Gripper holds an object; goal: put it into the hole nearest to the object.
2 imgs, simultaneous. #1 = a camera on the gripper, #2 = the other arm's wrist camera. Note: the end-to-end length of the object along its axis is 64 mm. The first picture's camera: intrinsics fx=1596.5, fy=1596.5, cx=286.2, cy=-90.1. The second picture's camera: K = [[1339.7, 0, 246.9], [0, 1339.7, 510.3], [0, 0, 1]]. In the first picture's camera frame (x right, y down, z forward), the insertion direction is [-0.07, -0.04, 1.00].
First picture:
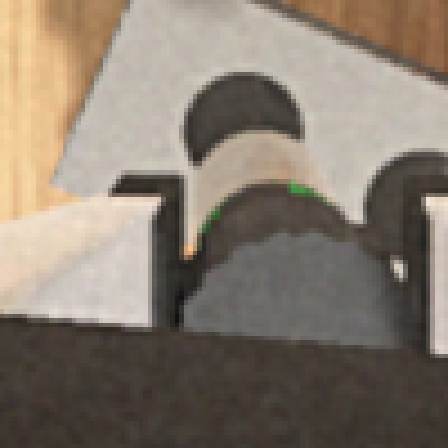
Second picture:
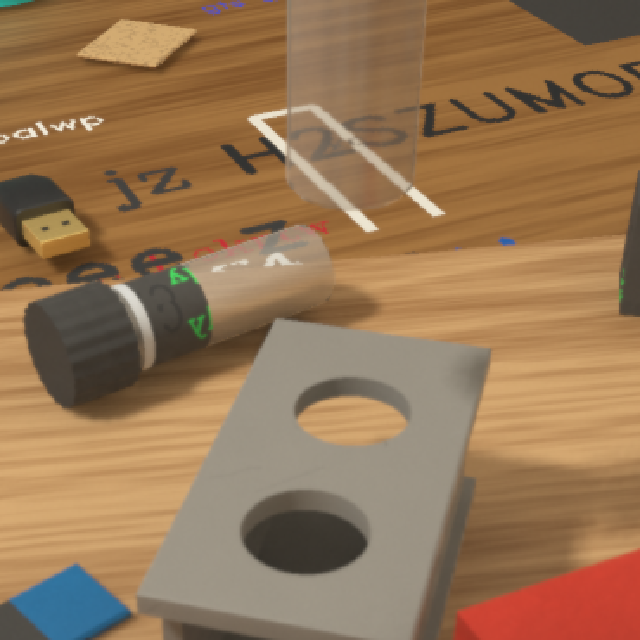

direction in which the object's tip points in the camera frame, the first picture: [-0.07, -0.04, 1.00]
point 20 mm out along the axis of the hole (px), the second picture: x=357, y=300
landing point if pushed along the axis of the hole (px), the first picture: x=244, y=143
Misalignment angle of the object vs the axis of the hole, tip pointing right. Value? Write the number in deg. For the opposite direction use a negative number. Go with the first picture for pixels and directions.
0
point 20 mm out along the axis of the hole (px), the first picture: x=249, y=157
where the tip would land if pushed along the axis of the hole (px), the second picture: x=341, y=412
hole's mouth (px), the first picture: x=243, y=132
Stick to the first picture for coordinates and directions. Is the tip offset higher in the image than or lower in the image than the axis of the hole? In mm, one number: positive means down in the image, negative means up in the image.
2
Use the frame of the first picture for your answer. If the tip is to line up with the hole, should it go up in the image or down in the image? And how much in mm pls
2 mm up
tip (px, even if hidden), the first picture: x=259, y=199
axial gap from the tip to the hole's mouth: 39 mm
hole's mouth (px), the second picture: x=352, y=410
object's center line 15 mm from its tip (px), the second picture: x=353, y=79
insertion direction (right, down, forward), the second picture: [0.02, 0.77, 0.64]
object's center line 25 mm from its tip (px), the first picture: x=271, y=247
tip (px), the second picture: x=350, y=184
